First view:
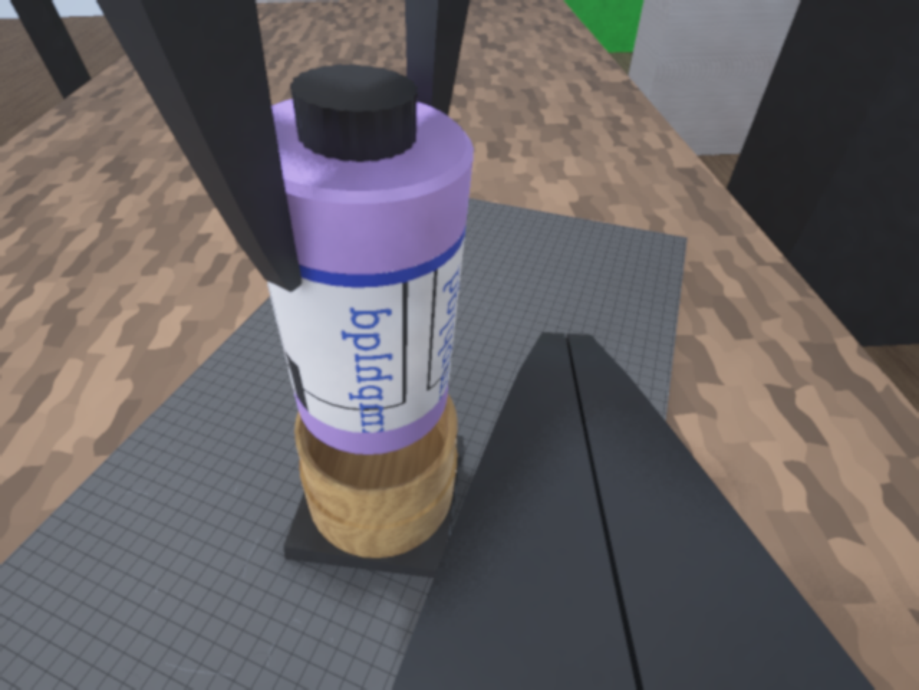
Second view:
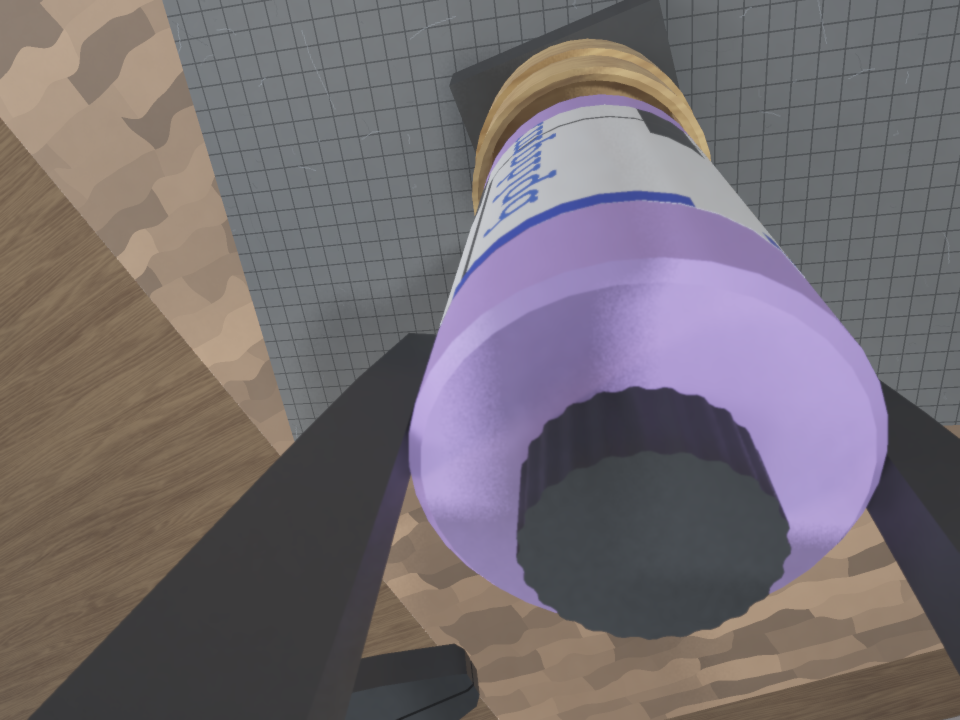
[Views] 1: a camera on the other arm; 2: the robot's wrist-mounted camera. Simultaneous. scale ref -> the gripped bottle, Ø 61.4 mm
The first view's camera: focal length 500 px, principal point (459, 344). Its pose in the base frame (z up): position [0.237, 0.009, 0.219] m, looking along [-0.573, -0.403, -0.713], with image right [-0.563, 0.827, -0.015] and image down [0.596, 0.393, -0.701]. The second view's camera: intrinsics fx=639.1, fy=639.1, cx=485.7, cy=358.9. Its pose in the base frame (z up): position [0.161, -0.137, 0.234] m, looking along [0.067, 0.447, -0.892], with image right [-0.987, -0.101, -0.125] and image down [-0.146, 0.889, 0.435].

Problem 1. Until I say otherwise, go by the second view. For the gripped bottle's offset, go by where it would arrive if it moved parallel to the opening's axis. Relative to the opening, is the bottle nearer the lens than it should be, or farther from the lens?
Nearer
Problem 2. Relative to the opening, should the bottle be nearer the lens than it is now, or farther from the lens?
Farther
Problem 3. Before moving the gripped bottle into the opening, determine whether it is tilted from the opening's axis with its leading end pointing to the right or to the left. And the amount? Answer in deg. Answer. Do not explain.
0°
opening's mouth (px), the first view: (377, 420)
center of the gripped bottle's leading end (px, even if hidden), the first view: (374, 392)
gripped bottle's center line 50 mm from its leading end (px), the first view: (368, 303)
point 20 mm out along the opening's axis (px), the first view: (376, 392)
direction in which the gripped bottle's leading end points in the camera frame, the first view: [-0.09, 0.69, 0.72]
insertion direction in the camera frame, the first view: [-0.08, 0.69, 0.72]
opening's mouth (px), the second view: (589, 195)
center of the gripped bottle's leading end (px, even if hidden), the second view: (593, 212)
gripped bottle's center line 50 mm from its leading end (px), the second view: (606, 289)
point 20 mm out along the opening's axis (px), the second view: (593, 217)
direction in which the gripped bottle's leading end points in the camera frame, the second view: [0.09, -0.52, 0.85]
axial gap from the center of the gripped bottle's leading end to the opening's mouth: 19.2 mm
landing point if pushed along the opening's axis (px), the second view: (590, 191)
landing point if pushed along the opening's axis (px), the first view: (375, 419)
